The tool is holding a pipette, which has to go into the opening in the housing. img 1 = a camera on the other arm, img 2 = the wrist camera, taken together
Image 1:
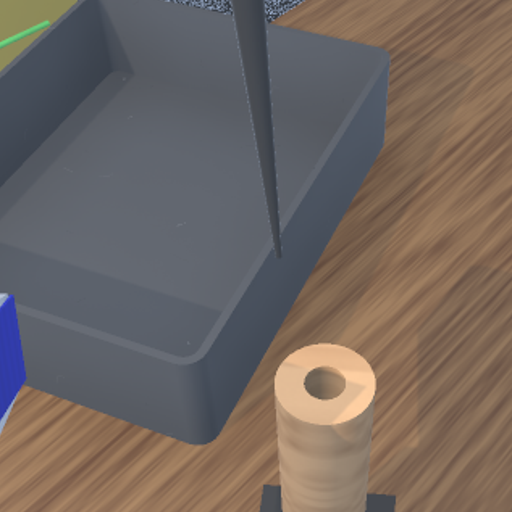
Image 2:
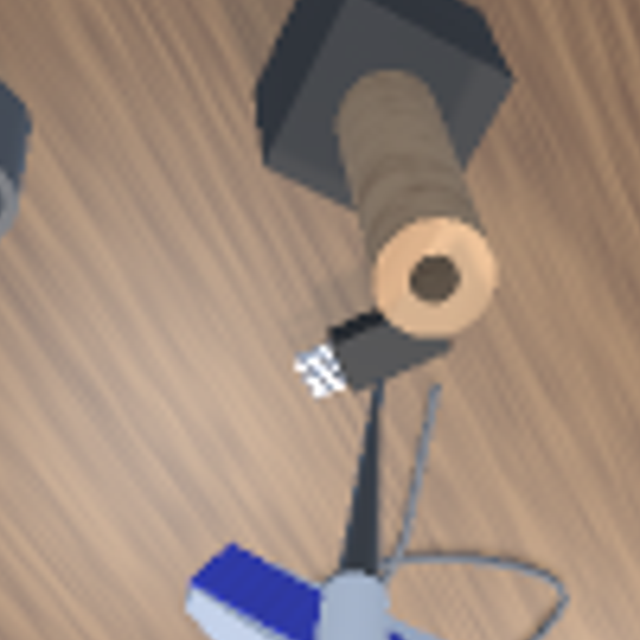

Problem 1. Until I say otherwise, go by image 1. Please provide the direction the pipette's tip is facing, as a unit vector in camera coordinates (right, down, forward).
[0.07, 0.74, 0.67]
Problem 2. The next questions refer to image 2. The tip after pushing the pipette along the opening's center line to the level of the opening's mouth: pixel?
[362, 307]
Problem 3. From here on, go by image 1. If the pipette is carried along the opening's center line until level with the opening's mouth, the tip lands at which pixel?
[283, 347]
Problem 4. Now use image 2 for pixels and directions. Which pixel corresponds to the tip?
[378, 380]
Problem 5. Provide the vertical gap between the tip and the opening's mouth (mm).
22.3
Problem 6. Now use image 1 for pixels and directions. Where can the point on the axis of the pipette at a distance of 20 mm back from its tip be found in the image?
[264, 142]
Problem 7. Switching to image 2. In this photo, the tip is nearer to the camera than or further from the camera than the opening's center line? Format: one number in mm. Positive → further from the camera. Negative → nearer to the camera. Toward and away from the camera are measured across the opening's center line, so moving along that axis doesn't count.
1.0
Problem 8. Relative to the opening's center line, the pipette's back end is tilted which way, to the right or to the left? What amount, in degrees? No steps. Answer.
8° left
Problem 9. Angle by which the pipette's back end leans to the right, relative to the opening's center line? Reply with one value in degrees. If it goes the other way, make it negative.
-8
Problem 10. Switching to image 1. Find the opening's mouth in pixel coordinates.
[325, 382]
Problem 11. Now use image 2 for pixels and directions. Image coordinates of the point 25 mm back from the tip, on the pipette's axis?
[368, 478]
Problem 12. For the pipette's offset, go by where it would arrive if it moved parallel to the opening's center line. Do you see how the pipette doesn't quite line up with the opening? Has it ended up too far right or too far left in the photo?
It's ended up too far left.
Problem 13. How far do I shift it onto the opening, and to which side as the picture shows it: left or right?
10.5 mm to the right
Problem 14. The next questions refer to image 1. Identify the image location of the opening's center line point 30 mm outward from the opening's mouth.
[326, 256]
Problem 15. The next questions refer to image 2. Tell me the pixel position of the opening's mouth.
[434, 279]
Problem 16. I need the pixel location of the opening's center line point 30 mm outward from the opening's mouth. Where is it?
[464, 378]
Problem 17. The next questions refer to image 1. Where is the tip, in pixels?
[278, 256]
